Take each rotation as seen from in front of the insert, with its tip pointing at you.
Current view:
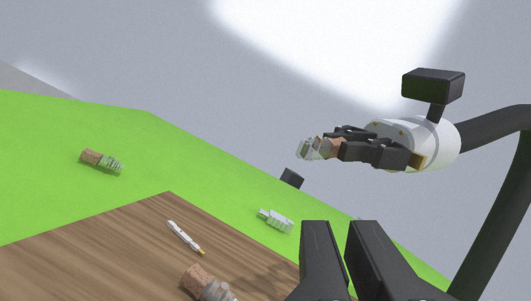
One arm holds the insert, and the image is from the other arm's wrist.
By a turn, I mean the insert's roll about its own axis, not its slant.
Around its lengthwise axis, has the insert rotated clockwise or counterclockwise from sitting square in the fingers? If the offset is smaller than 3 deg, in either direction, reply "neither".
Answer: Clockwise
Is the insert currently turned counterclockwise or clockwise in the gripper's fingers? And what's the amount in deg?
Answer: Clockwise, 15.2 deg
